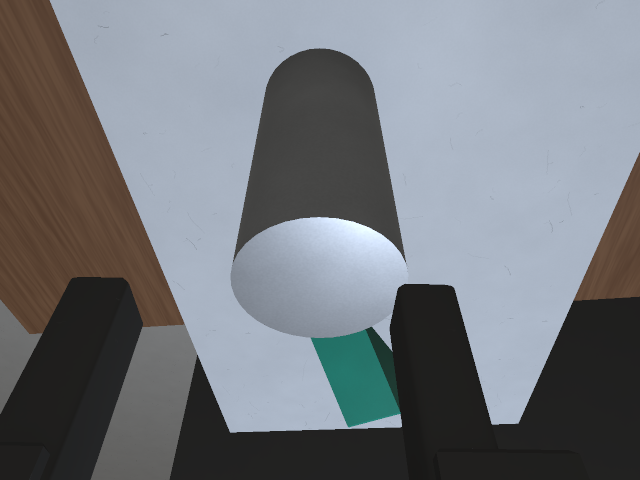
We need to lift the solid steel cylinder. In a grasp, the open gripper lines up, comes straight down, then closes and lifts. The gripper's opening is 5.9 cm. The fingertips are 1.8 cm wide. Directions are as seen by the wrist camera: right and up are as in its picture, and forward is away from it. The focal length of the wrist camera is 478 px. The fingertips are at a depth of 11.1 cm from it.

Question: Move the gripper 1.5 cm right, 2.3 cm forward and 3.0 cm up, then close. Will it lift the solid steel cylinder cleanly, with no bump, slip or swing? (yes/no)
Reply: no

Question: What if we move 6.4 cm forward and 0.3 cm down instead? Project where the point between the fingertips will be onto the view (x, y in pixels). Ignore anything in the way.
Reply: (285, 288)

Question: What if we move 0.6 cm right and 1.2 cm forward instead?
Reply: (293, 294)

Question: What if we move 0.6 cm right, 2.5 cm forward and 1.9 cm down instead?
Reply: (295, 357)
